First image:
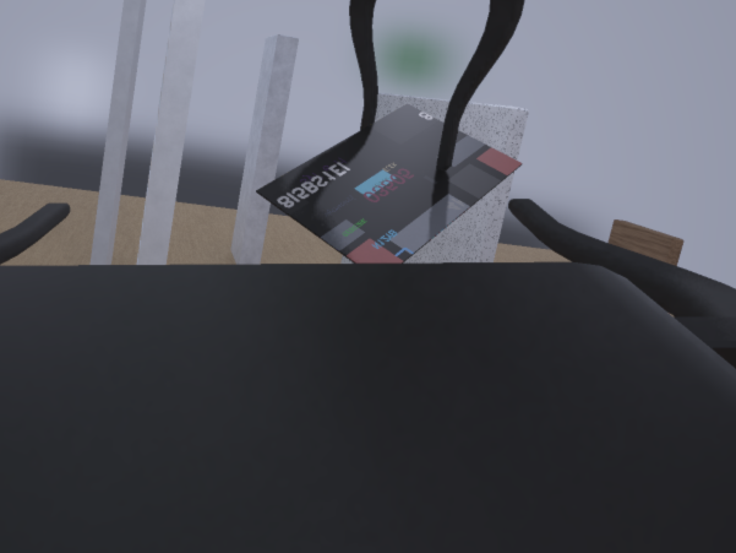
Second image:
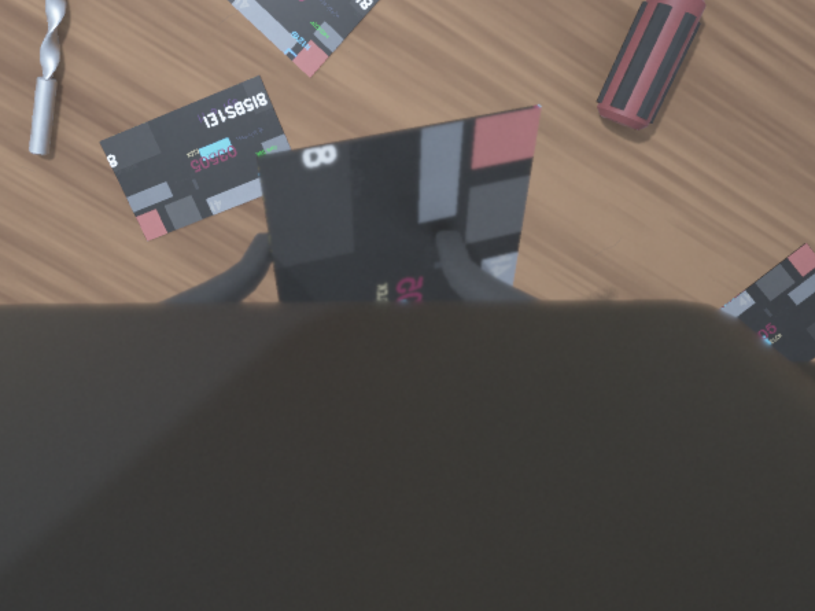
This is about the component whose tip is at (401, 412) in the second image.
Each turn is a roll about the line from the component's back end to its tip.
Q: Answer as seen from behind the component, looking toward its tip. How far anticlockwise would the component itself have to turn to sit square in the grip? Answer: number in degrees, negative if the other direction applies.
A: -18
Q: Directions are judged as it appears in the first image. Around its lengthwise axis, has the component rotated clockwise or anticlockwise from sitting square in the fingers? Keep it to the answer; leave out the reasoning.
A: clockwise
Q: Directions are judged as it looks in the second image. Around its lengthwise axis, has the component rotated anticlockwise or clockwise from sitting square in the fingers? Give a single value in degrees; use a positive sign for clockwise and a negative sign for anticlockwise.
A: -18
